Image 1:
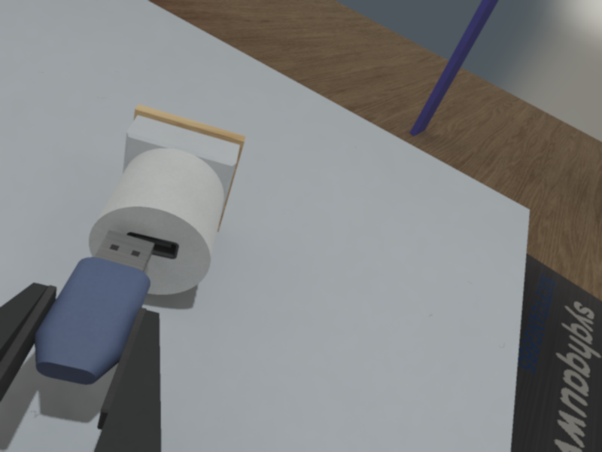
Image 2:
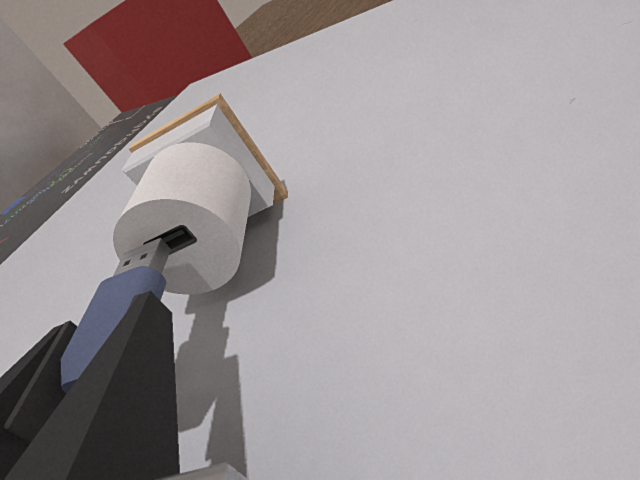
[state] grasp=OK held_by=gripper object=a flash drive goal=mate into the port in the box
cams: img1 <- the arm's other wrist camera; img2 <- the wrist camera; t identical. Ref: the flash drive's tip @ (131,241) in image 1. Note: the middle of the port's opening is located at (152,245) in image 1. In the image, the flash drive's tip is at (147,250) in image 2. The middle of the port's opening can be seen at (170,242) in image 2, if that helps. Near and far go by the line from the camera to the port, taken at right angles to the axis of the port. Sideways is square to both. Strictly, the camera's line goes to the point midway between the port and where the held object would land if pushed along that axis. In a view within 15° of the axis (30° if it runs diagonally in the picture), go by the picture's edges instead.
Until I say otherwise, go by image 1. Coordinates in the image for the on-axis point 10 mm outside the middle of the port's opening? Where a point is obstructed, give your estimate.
(142,271)

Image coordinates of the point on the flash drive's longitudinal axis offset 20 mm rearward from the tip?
(103,298)

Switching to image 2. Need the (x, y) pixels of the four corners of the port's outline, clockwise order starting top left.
(144,244), (182,226), (195,240), (157,257)

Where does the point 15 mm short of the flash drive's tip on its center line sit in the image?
(129,292)

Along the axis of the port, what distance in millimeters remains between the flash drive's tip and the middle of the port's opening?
2.2 mm

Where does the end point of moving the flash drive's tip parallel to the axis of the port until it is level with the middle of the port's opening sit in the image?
(149,245)

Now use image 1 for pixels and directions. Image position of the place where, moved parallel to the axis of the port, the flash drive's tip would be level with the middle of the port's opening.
(133,236)

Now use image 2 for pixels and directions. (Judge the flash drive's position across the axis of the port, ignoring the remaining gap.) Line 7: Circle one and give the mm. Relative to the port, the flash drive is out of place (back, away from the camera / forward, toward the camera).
Back, away from the camera, 3.4 mm

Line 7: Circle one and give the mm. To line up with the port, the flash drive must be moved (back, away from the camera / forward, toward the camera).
Forward, toward the camera, 3.4 mm

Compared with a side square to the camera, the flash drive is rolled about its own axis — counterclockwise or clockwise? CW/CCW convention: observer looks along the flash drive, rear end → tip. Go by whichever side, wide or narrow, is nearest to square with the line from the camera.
clockwise

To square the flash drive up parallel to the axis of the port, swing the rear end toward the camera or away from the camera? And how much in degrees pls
2° toward

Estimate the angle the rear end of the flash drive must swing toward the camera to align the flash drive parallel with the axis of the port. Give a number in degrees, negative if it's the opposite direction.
2

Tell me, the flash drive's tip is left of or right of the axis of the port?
left

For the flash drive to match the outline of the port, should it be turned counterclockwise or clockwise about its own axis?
counterclockwise
